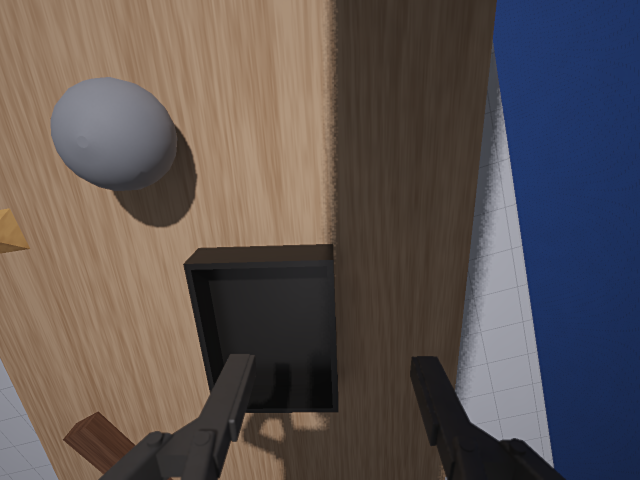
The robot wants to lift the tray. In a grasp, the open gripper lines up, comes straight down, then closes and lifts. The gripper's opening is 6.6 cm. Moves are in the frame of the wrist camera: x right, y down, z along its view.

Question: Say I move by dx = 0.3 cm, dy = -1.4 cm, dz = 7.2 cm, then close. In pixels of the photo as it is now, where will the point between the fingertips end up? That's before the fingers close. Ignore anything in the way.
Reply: [332, 301]

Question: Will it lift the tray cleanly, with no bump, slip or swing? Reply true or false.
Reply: true

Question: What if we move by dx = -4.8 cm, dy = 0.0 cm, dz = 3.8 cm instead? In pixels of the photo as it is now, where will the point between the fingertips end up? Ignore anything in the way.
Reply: [241, 338]

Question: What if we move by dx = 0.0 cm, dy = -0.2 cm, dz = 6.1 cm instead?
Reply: [328, 325]

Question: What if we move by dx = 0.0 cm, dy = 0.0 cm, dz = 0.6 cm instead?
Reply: [332, 359]

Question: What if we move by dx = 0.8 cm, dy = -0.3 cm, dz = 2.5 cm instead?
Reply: [346, 340]

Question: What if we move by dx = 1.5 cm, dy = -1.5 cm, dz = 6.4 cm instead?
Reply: [352, 301]

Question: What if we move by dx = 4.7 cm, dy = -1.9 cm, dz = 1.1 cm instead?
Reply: [432, 313]

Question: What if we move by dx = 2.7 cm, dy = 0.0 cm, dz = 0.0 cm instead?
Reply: [396, 364]

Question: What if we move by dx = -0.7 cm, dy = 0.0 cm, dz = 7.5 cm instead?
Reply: [316, 322]
